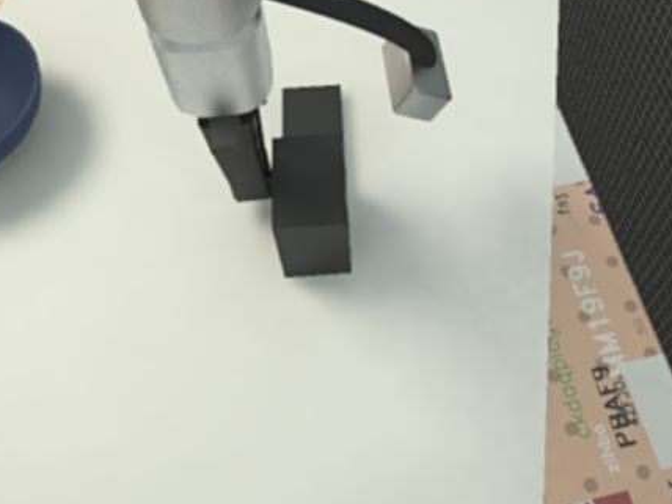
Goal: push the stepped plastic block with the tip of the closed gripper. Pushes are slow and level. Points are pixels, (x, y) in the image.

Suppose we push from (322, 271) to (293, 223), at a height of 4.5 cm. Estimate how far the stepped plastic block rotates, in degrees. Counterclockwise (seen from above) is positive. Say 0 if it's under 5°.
-6
